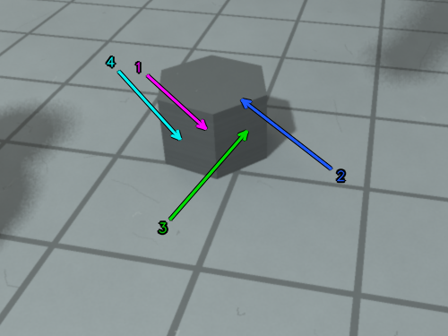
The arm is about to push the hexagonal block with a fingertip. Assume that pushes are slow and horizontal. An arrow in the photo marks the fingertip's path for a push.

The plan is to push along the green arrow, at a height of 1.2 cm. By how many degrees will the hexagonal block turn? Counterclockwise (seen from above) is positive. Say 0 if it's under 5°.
33
